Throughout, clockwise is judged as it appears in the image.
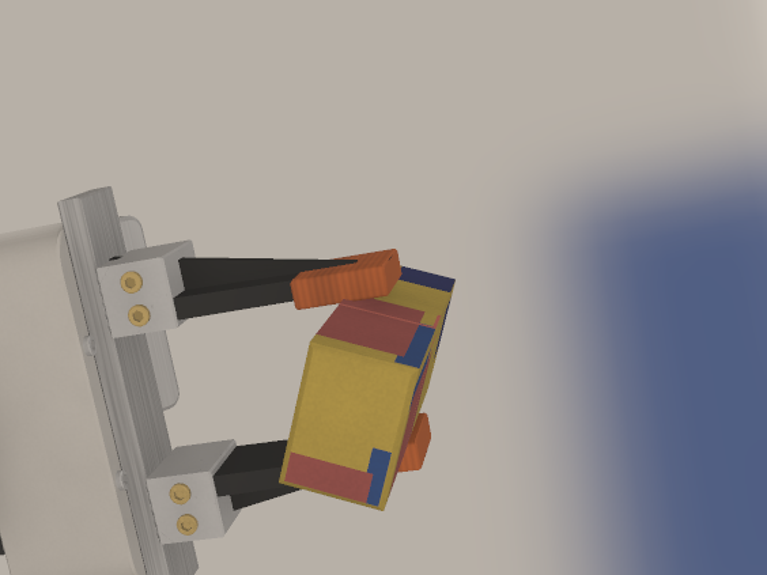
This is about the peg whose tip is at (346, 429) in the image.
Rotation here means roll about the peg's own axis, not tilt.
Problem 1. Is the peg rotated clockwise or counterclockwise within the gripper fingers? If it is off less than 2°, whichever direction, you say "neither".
Clockwise
